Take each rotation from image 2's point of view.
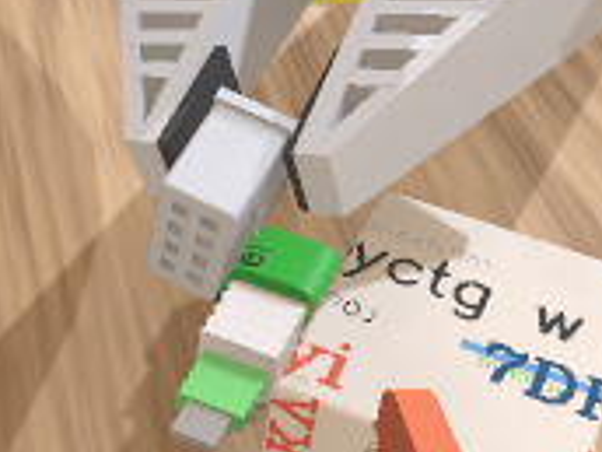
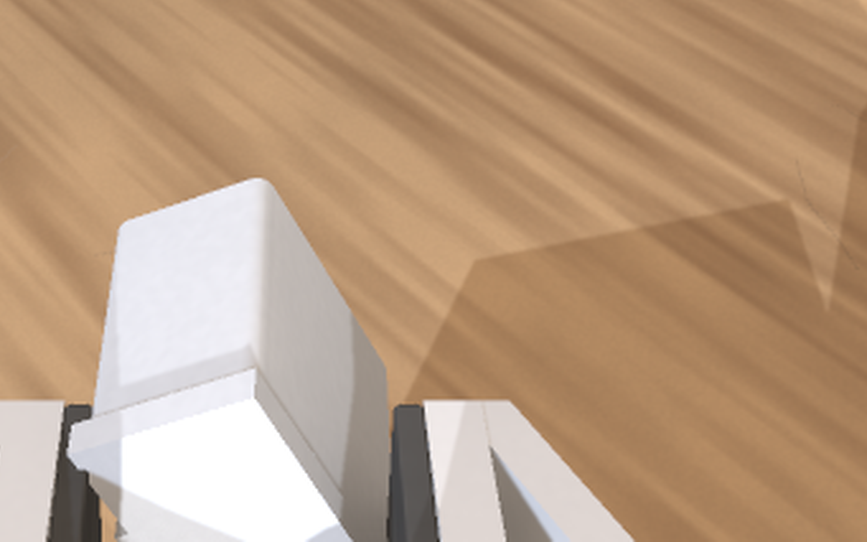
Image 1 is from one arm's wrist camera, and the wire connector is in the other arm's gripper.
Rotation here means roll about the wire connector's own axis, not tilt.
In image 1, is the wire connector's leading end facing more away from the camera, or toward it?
toward

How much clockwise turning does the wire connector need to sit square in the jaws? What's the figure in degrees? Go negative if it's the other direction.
26
